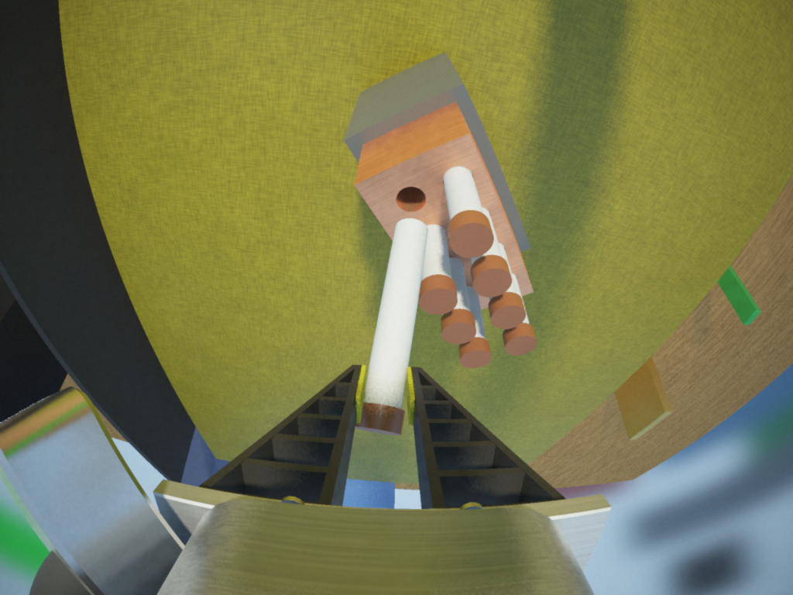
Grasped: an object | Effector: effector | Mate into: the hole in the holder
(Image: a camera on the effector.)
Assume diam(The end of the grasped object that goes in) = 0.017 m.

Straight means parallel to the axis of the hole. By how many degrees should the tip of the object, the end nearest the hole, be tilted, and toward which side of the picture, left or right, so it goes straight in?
9.2° to the left
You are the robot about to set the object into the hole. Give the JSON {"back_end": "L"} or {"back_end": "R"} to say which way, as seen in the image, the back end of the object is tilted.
{"back_end": "L"}
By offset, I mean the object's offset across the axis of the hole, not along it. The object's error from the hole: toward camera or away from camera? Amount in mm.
Toward camera, 2.8 mm.
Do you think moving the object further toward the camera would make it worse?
Yes
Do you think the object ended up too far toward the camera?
Yes
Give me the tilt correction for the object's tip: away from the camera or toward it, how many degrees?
Away from the camera, 18.9°
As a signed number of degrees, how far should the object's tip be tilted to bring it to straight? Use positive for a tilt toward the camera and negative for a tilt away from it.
-18.9°
